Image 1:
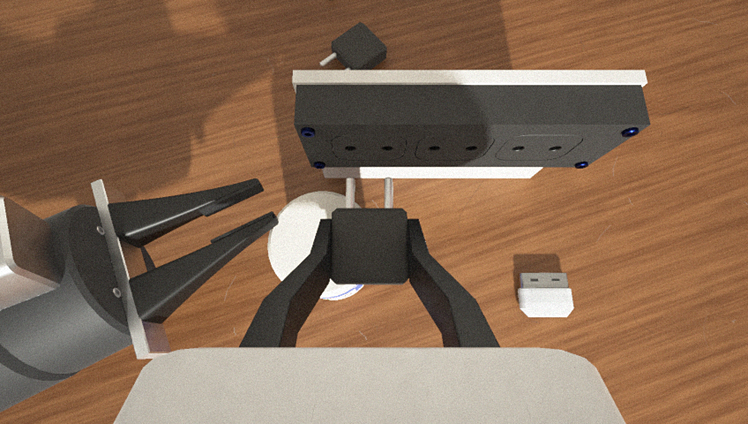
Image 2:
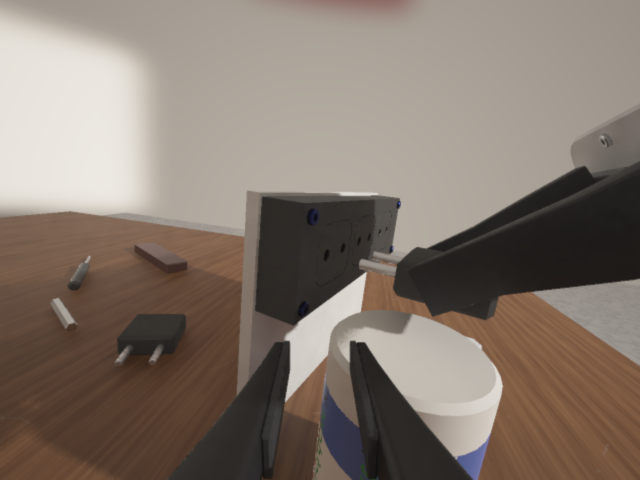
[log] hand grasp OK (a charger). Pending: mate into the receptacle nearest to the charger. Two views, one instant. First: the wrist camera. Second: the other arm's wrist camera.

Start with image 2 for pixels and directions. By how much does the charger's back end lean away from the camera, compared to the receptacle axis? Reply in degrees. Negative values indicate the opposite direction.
0

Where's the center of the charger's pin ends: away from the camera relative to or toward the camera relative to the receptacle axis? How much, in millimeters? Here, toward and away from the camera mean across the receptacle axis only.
away, 0.4 mm
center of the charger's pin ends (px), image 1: (369, 178)
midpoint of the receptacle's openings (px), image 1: (368, 148)
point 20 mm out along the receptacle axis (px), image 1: (368, 185)
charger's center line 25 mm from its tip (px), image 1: (369, 227)
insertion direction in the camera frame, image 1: [0.00, -0.96, 0.26]
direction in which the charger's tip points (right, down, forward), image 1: [0.00, -0.96, 0.26]
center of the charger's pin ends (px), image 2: (366, 259)
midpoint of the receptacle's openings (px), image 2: (335, 251)
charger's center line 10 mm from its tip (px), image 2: (387, 264)
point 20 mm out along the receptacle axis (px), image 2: (374, 260)
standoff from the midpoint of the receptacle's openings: 16.2 mm
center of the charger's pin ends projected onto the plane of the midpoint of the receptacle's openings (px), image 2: (335, 252)
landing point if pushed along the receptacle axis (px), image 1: (369, 148)
